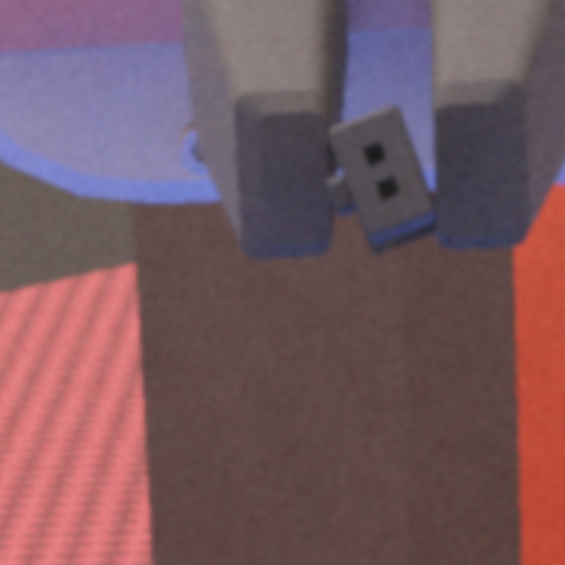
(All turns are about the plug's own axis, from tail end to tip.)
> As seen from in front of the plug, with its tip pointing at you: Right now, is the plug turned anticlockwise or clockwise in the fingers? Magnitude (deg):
19° anticlockwise
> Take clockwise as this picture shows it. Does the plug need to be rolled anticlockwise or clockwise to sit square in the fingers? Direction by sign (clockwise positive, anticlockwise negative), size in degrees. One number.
19
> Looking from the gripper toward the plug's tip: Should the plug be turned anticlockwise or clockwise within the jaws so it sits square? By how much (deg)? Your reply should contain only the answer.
19° anticlockwise
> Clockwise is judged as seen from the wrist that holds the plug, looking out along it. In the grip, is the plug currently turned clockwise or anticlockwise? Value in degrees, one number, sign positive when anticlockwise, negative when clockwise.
-19
